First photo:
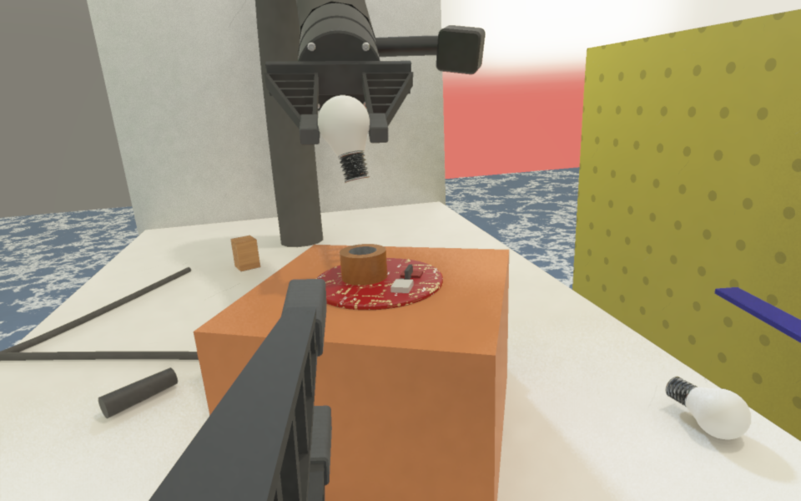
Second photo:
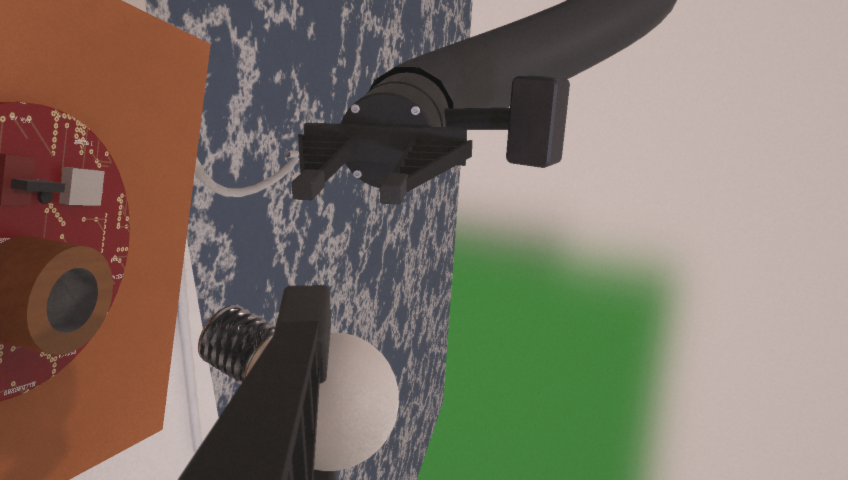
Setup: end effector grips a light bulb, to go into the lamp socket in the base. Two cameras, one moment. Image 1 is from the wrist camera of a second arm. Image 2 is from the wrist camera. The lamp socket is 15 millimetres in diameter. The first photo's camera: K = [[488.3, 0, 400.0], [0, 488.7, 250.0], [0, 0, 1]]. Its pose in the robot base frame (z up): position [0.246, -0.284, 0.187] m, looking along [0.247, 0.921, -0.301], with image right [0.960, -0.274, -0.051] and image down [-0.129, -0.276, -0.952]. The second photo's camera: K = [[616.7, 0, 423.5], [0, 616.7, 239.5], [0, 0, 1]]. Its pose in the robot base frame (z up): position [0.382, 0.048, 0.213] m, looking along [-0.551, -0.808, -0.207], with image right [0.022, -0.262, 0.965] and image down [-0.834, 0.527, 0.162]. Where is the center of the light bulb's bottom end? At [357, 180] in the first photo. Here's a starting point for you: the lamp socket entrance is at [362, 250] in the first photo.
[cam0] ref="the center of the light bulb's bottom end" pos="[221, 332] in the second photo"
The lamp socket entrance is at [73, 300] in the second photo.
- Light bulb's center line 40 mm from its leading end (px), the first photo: [339, 103]
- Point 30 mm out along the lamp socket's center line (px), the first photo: [358, 195]
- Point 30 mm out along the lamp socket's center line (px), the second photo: [190, 325]
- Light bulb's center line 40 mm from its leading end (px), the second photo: [372, 424]
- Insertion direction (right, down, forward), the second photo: [-0.96, -0.16, 0.21]
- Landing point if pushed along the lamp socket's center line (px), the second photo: [73, 300]
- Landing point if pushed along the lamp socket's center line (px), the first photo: [362, 250]
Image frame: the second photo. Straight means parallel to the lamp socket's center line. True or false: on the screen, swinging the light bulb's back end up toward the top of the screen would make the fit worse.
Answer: False
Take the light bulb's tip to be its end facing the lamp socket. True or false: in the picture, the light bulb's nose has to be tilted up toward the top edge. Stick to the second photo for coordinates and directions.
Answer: False
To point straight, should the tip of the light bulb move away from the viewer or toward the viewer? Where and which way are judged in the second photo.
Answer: toward
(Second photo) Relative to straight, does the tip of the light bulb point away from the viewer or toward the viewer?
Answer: away
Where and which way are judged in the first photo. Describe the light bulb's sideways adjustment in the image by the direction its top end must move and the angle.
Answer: Right, 9°
